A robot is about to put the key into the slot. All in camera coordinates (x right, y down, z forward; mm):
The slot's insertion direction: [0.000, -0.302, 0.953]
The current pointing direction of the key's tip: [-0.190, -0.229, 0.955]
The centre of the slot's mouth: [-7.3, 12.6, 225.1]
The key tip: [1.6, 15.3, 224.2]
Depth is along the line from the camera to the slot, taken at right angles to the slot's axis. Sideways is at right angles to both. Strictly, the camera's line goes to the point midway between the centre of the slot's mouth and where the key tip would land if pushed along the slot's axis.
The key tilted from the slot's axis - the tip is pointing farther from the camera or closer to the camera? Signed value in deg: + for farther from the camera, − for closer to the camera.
4
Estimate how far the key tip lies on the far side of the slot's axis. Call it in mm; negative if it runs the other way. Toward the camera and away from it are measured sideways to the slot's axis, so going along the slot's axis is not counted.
2
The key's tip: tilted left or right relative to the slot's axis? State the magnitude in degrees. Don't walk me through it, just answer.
Left, 11 deg
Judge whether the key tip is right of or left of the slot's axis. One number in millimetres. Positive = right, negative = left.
9
